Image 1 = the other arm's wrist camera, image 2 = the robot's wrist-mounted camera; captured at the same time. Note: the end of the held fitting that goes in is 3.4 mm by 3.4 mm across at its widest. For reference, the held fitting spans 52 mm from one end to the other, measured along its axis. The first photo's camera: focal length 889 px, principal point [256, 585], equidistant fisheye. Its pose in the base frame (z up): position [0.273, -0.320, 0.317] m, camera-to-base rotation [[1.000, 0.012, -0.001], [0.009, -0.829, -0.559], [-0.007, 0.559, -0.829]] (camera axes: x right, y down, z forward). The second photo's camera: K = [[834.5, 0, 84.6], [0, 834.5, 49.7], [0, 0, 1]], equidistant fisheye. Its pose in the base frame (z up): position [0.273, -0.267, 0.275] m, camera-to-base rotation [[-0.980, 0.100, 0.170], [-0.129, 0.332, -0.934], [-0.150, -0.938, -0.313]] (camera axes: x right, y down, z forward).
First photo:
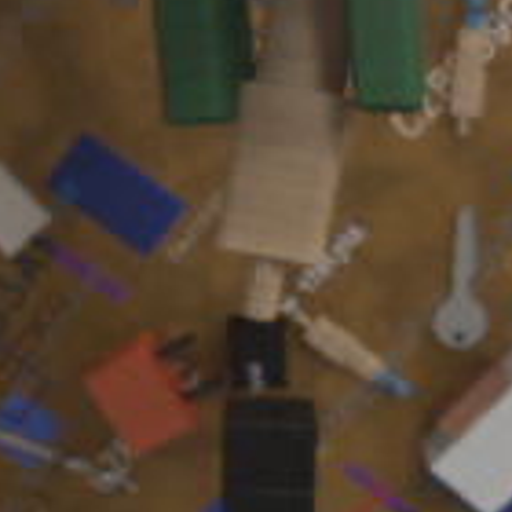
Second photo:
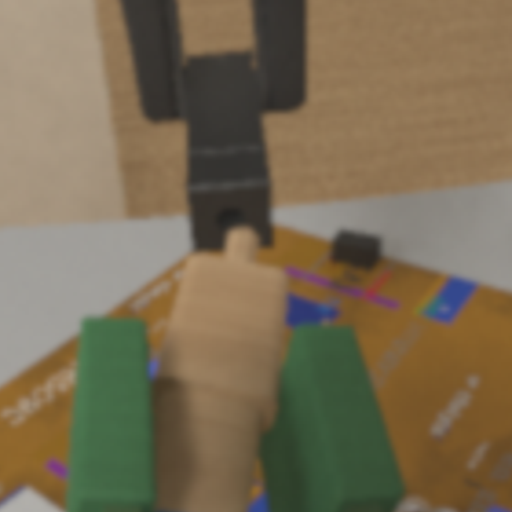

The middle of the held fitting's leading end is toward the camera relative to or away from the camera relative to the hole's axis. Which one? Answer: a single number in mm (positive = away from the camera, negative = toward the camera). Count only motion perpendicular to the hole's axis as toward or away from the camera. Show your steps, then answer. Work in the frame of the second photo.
The second photo: tip at [243, 239], hole at [231, 219]
The first photo: tip at [259, 316], hole at [269, 409]
Let g be the gap along the axis, d the offset away from the second photo's camera, and s the offset to the right in the second photo
s ≈ 1.3 mm
In the second photo it looks 2.4 mm out along the axis: 0.59 g + 0.81 d - 0.01 s = 2.4
In the first photo it looks 10.1 mm out along the axis: 0.95 g + 0.3 d = 10.1
Solving: g = 12.6 mm, d = -6.2 mm
Answer: -6.2
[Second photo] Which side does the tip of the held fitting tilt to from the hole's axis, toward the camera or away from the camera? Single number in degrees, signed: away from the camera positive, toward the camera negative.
0
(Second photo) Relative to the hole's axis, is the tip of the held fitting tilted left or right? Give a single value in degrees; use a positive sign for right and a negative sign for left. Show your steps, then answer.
Tip at [243, 239]
30 mm back along its center line: [202, 449]
If it were straight, that would be at [254, 449]
The difference has a component of 52.2 px left
At about 11.68 px/mm, that's 52.2 / 11.68 = 4.5 mm
Its rear end leans asin(4.5 / 30) = 9° that way, so its tip points right
Answer: 9
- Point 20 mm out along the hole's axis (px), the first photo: [272, 242]
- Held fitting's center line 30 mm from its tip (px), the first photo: [306, 43]
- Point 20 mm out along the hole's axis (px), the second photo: [236, 325]
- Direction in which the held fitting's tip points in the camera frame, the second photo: [0.26, -0.43, 0.87]
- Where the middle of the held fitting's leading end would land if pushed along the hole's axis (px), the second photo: [238, 178]
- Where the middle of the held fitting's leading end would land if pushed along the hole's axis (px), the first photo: [257, 425]
